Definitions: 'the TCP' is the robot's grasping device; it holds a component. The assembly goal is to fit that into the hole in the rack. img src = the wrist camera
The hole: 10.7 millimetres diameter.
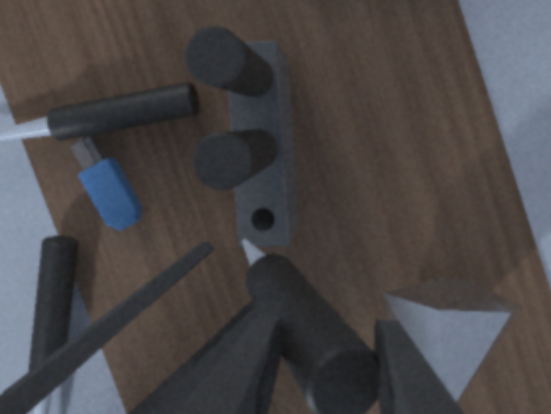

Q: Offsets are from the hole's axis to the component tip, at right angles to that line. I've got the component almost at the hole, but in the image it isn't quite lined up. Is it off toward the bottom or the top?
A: bottom
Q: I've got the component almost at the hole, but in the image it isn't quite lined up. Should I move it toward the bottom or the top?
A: top
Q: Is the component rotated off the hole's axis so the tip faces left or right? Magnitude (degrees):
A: 20 deg left
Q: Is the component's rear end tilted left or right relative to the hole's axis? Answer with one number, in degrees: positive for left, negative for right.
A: -20
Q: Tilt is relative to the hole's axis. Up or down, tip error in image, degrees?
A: Up 2°
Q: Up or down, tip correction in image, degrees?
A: Down 2°
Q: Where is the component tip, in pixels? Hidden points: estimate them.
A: (244, 241)
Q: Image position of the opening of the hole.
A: (262, 219)
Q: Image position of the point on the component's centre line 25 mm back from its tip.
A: (255, 257)
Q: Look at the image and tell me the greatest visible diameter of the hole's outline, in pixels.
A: 24
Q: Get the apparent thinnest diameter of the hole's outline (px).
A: 24
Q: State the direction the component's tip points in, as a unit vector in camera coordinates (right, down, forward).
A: [-0.33, -0.10, 0.94]
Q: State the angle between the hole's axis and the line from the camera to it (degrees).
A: 13
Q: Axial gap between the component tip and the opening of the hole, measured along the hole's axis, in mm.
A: Unclear when looking along the axis: roughly 0 to 21 mm. A look from the side would help.
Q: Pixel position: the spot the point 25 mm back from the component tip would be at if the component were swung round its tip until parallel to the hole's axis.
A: (233, 256)
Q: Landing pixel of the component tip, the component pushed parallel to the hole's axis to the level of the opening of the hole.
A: (246, 239)
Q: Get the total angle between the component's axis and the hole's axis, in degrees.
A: 20
